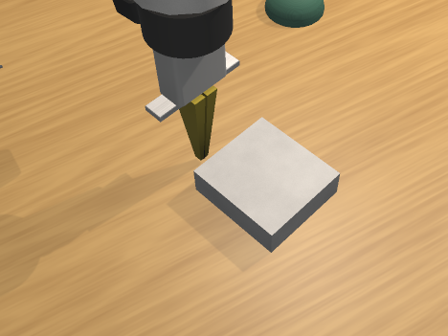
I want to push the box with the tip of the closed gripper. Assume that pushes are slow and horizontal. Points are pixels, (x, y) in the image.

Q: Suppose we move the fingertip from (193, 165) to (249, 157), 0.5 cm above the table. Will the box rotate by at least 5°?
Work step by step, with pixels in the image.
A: In the image, it goes mostly right.
The center of mass is at (266, 181). Projected to the push's height, it's at (266, 187).
The push's line passes above the center of mass.
Pushing right, above the center of mass, turns it clockwise.
Answer: Yes.
